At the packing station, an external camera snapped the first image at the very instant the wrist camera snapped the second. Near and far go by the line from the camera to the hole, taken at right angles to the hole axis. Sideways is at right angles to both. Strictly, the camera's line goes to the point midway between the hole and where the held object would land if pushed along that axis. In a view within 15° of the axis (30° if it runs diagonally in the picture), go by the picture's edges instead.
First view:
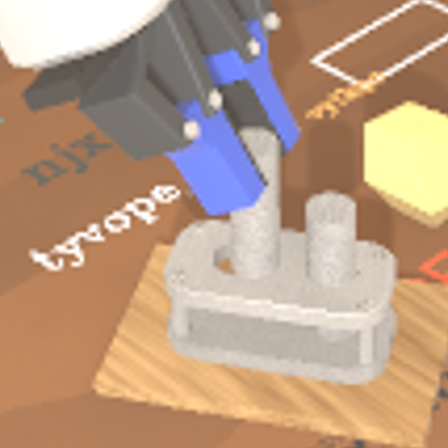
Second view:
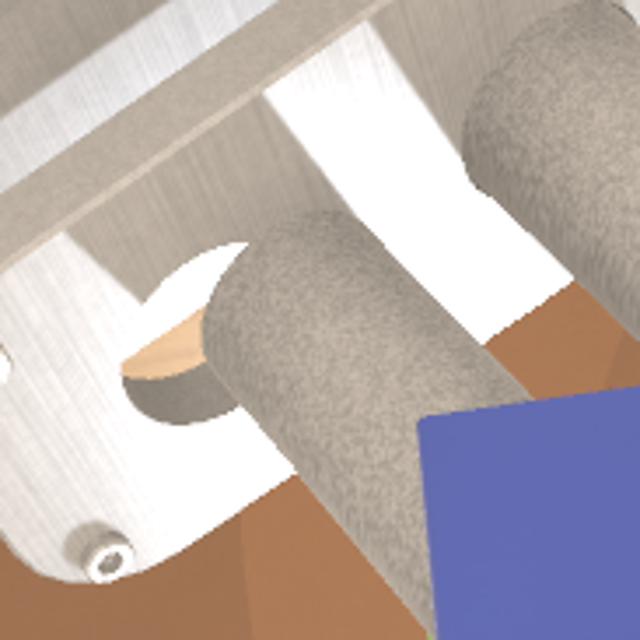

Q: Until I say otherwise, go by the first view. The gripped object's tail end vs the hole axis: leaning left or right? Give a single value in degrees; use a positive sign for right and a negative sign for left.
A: 1
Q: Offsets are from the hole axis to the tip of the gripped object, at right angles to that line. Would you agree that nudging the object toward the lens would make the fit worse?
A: Yes
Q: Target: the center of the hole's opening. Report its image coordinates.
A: (237, 258)
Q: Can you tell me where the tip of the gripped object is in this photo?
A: (255, 262)
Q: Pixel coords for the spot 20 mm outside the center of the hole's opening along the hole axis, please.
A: (235, 204)
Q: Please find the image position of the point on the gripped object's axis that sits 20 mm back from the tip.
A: (254, 208)
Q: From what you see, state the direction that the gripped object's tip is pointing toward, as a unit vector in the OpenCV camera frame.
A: [0.06, 0.84, 0.54]
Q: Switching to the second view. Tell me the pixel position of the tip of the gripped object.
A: (291, 302)
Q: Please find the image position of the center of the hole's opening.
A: (217, 337)
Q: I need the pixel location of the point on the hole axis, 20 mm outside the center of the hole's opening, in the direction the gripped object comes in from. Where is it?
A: (365, 517)
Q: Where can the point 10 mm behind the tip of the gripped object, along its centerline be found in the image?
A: (366, 386)
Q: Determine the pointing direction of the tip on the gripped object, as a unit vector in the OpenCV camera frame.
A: [-0.47, -0.69, 0.55]
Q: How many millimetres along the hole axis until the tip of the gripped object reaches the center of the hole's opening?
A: 0 mm
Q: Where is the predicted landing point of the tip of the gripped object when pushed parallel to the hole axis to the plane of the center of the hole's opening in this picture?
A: (289, 300)
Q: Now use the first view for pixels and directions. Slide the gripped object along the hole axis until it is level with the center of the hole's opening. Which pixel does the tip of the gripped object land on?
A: (255, 263)
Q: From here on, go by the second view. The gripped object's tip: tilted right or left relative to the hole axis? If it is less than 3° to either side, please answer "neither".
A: neither
